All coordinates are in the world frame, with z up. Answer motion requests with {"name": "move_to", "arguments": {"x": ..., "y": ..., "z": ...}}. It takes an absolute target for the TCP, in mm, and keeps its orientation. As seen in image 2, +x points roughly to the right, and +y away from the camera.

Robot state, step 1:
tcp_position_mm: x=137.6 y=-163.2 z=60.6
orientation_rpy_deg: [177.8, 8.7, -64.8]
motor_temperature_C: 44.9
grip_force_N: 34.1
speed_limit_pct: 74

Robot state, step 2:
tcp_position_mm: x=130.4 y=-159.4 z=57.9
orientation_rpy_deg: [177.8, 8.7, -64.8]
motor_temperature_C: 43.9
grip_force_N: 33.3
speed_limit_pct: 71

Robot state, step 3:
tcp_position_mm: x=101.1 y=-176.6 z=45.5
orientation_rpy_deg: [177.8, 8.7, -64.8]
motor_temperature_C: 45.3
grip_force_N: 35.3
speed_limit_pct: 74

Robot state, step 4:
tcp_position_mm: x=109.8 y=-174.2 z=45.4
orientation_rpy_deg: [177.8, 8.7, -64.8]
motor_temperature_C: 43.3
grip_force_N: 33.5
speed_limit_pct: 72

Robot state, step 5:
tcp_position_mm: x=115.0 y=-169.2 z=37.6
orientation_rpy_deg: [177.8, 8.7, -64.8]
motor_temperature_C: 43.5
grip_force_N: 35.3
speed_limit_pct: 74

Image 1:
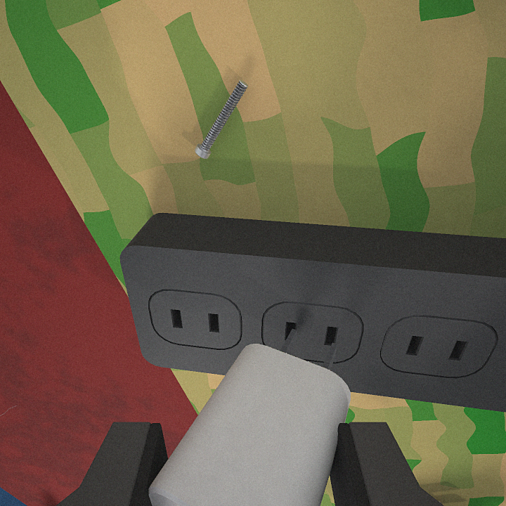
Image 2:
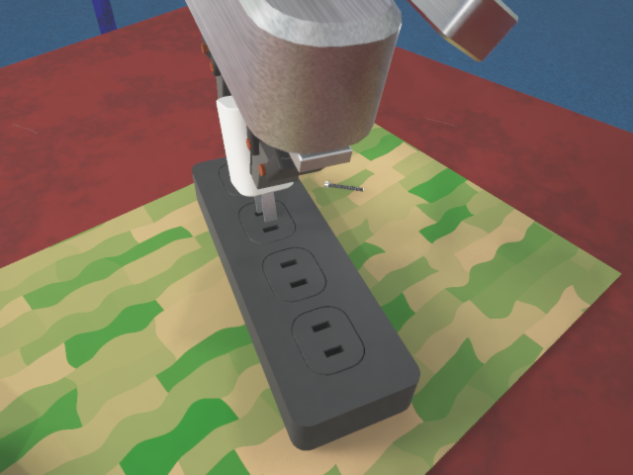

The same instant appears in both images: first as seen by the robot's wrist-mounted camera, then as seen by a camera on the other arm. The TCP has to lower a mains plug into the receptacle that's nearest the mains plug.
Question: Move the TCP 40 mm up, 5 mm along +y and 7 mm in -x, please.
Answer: {"name": "move_to", "arguments": {"x": 108.0, "y": -164.2, "z": 77.6}}
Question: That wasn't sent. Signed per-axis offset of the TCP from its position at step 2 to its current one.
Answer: x=-15.4 y=-9.8 z=-20.3
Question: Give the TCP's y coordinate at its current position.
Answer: -169.2
